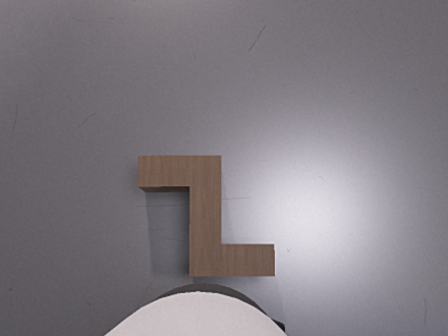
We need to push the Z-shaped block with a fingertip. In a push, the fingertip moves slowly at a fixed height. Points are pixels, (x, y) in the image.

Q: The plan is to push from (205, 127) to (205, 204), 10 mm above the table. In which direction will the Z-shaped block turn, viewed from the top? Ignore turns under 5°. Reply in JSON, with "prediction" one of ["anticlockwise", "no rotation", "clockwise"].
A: {"prediction": "no rotation"}
